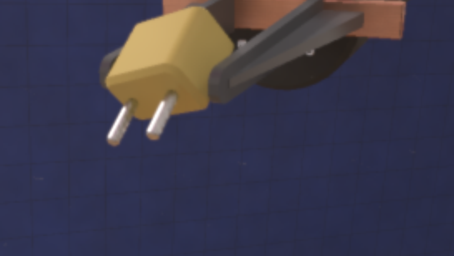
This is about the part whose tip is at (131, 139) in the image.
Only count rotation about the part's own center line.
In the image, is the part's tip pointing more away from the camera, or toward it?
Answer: Toward
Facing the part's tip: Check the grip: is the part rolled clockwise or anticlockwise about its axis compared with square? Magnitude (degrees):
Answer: Anticlockwise, 22°
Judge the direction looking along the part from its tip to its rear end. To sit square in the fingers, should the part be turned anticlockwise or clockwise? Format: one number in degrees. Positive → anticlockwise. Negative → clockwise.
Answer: -22
